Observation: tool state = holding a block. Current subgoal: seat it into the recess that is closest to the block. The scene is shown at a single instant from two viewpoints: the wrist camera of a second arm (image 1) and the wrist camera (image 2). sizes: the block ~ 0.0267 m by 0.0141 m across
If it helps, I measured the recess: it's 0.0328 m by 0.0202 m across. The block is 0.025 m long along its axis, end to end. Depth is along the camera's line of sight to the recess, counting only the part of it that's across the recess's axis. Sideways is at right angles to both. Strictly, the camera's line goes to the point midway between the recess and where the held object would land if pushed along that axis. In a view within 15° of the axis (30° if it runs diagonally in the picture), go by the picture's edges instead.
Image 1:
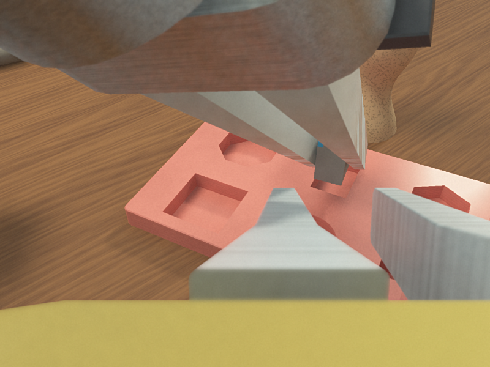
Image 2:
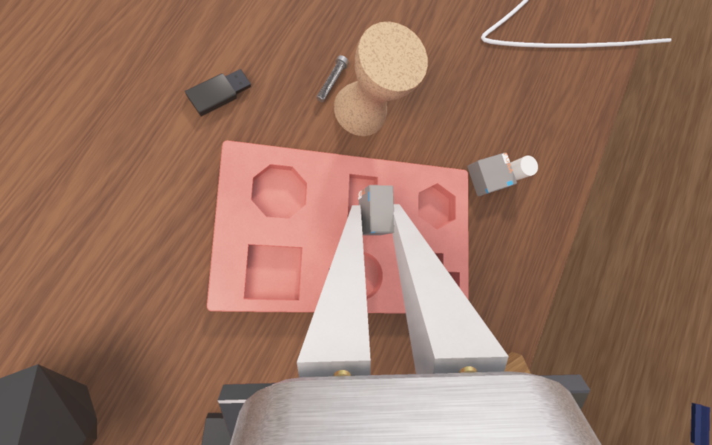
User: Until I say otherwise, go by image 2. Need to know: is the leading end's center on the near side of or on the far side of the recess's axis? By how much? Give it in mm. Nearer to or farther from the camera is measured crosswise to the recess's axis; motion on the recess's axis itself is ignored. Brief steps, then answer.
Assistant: Image 2: leading end at (369, 214), recess at (363, 199)
Image 1: leading end at (334, 166), recess at (337, 173)
Let g be the gap along the axis, d the offset away from image 2's camera, and s the offset downward in image 2
s ≈ 10.6 mm
In image 2 it looks -2.0 mm out along the axis: 0.33 g + 0.94 d - 0.06 s = -2.0
In image 1 it looks 3.6 mm out along the axis: 0.75 g + 0.25 d - 0.61 s = 3.6
Solving: g = 15.7 mm, d = -7.0 mm
Final answer: Near side, 7.0 mm
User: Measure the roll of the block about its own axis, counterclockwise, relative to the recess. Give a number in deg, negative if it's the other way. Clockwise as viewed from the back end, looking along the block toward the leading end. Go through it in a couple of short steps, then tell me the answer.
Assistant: Across its leading end, its midline runs from (368, 194) to (369, 234)
Matched to the recess, that would run from (370, 194) to (368, 234)
So it's rolled about 4° counterclockwise
Final answer: 4
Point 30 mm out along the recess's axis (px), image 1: (345, 130)
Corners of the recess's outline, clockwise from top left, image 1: (329, 151), (363, 161), (345, 198), (310, 186)
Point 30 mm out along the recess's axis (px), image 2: (376, 189)
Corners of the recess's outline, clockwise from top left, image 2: (349, 173), (378, 176), (376, 224), (347, 222)
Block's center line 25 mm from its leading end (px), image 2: (382, 208)
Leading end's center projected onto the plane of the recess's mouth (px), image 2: (362, 217)
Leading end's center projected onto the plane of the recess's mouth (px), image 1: (330, 188)
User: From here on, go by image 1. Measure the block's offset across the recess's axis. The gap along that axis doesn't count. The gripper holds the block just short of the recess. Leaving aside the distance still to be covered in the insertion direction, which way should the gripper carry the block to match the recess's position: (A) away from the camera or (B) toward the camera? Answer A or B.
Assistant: A
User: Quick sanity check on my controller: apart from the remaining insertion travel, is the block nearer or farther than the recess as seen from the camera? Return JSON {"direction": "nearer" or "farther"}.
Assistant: {"direction": "nearer"}
